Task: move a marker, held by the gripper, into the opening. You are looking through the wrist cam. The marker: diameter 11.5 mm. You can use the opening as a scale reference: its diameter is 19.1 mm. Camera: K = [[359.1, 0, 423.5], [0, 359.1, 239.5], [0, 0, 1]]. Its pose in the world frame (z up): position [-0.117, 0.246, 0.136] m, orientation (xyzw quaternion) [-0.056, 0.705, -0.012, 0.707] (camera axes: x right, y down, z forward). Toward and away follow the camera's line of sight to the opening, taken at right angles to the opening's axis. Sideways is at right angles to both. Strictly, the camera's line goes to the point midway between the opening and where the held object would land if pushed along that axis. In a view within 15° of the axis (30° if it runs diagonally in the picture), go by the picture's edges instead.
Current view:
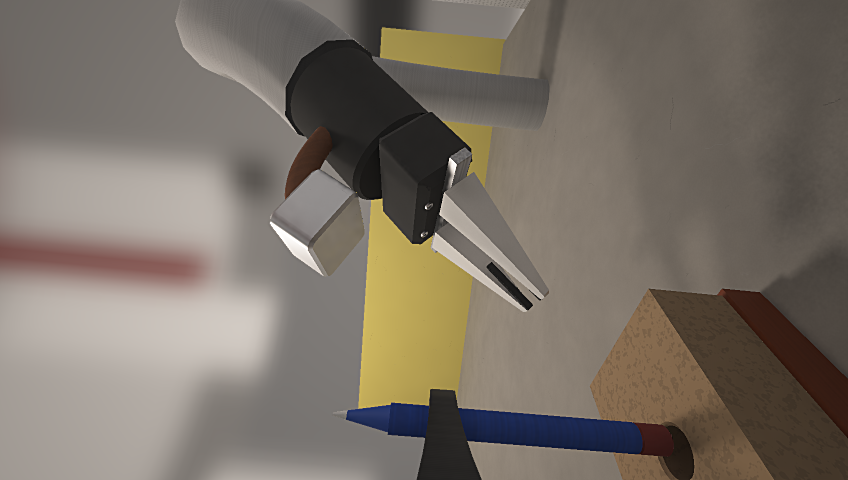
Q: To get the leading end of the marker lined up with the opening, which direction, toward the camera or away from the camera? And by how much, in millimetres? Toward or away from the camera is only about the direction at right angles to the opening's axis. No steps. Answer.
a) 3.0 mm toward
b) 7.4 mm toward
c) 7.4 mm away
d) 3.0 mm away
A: a
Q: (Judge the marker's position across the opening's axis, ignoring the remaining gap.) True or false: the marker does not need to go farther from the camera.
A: True
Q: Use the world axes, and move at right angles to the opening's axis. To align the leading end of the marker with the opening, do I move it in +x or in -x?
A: -x
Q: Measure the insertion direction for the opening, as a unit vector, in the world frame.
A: [0.00, 0.00, -1.00]
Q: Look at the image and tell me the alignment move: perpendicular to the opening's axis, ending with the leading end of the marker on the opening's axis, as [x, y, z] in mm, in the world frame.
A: [-4.6, 1.9, 0.0]
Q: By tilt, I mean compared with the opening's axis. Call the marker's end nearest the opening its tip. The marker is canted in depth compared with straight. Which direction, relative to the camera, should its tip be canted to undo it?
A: Toward the camera
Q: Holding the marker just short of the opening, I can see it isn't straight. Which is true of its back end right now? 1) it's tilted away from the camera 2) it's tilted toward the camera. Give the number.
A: 2
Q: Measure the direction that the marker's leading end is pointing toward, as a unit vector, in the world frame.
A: [0.04, 0.01, -1.00]
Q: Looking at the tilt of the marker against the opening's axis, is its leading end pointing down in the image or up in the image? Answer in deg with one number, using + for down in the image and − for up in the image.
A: -0.9
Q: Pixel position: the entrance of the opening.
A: x=673, y=452
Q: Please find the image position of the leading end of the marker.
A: x=665, y=440
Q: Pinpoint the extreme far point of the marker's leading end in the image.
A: x=657, y=439
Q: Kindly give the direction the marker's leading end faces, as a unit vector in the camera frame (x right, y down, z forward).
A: [0.99, 0.10, 0.04]
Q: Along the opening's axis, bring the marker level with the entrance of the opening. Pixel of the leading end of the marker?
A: x=666, y=440
